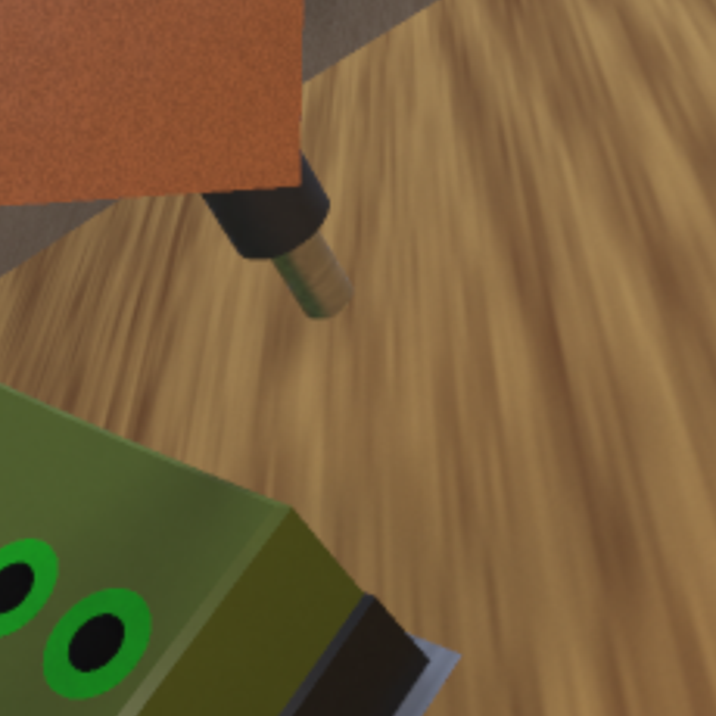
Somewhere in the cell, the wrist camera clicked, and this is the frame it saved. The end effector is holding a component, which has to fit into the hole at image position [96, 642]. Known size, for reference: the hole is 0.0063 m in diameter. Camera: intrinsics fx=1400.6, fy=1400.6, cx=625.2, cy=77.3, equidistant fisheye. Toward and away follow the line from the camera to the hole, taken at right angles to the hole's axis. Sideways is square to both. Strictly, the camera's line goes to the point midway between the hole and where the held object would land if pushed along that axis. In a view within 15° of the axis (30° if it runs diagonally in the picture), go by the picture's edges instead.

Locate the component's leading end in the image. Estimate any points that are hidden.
(331, 304)

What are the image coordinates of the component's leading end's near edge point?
(340, 312)

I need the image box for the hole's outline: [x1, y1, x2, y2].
[68, 613, 125, 672]

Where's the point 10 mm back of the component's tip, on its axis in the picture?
(286, 230)

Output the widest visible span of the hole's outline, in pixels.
68

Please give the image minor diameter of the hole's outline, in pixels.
46

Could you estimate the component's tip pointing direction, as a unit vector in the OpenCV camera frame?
[0.31, 0.78, 0.54]

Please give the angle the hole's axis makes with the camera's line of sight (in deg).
50

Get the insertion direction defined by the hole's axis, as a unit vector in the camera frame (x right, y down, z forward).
[0.32, 0.77, 0.55]

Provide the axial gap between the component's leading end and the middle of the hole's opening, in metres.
0.0019

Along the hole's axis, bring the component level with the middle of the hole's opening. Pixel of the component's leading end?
(340, 318)

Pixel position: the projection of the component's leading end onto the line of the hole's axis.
(83, 631)

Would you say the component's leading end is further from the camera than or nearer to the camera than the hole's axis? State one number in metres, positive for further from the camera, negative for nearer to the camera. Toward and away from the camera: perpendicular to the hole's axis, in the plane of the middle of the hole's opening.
0.0142

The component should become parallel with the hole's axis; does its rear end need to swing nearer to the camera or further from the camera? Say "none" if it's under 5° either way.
none
